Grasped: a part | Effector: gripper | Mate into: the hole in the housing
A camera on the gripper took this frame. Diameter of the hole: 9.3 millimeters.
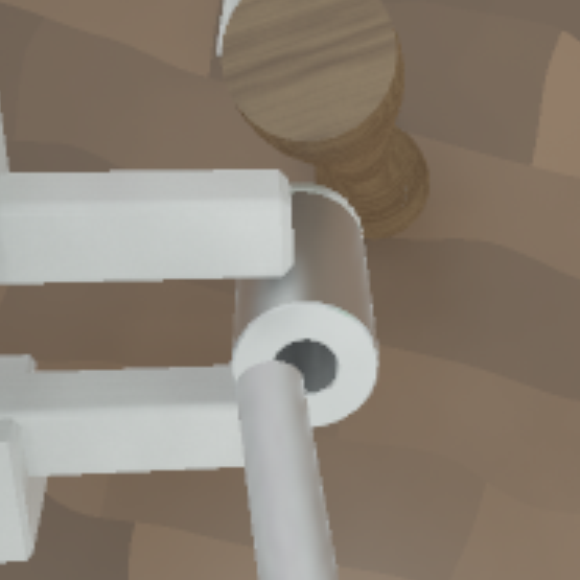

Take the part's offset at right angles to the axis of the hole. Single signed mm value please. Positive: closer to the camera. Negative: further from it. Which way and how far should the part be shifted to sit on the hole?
-5.5
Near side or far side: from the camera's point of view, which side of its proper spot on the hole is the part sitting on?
Near side
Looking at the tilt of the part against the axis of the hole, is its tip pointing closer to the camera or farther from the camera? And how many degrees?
Closer, 12.7°
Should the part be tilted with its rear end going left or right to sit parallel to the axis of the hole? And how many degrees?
Left, 6.3°
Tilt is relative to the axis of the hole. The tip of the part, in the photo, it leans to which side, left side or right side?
left
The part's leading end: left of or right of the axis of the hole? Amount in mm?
Left, 5.0 mm
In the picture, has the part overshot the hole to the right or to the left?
It has overshot to the left.
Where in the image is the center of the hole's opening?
(305, 368)
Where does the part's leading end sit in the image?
(269, 385)
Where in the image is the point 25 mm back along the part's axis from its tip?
(291, 533)
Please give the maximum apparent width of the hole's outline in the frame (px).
64 px
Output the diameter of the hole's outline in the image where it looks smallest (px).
54 px
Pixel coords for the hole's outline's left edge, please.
(273, 368)
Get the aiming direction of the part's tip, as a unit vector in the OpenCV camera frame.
[-0.18, -0.69, 0.70]
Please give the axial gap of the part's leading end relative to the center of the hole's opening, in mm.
13.1 mm
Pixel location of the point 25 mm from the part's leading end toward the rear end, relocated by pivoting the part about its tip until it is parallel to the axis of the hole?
(267, 501)
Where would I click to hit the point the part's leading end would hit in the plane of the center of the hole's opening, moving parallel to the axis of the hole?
(270, 336)
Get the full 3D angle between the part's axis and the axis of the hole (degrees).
14.1°
